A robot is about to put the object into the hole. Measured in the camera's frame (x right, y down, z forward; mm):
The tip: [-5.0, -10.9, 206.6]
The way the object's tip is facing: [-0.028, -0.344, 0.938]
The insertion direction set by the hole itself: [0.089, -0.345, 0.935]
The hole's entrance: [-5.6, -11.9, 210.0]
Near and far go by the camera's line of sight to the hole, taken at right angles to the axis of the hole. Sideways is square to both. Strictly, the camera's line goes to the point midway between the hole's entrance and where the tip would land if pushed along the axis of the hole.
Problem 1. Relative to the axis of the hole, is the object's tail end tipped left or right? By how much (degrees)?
6° right

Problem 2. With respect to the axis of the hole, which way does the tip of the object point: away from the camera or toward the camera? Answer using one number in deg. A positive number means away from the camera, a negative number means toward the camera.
2

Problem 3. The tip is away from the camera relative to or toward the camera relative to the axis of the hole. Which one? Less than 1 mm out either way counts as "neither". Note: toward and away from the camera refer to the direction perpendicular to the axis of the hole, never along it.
neither
